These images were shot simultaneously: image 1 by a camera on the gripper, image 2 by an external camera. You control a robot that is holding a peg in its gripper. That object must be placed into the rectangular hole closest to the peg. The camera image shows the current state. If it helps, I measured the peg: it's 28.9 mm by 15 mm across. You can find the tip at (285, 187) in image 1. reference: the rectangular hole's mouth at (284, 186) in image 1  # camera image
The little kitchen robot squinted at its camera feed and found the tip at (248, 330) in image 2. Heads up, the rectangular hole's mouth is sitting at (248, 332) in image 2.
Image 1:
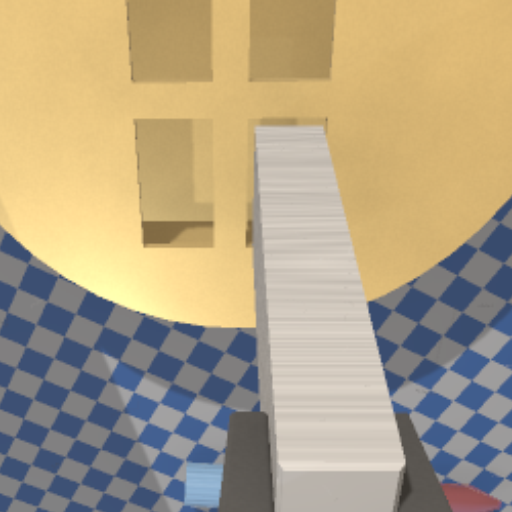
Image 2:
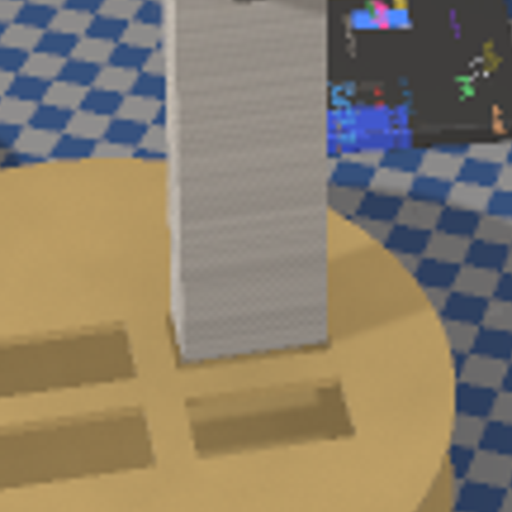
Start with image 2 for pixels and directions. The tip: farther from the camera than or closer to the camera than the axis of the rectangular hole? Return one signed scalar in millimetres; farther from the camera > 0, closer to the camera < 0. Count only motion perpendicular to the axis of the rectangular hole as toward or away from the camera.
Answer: 0.3

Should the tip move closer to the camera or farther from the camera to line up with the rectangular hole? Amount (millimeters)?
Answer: Closer, 0.3 mm

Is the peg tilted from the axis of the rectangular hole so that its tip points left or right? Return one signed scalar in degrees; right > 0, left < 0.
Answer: 0

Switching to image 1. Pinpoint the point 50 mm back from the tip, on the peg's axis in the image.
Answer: (299, 297)

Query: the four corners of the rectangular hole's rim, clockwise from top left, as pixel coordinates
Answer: (248, 118), (327, 117), (317, 247), (245, 247)

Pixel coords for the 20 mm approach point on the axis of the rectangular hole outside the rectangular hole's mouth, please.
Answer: (289, 224)

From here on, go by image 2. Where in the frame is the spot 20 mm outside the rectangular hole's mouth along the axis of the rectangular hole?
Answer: (247, 254)

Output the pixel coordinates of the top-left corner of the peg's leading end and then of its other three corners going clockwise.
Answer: (176, 318), (309, 299), (321, 342), (186, 362)

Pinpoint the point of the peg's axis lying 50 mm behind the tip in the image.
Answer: (246, 131)

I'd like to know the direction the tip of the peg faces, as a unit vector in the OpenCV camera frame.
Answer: [-0.04, 0.86, 0.50]

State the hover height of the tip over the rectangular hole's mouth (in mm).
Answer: 0.2 mm

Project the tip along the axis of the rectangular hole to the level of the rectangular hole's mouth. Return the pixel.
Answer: (248, 331)

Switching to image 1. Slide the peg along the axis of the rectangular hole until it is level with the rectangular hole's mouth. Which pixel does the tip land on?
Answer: (285, 186)

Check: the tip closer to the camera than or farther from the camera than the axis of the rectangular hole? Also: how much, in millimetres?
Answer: Farther, 0.2 mm
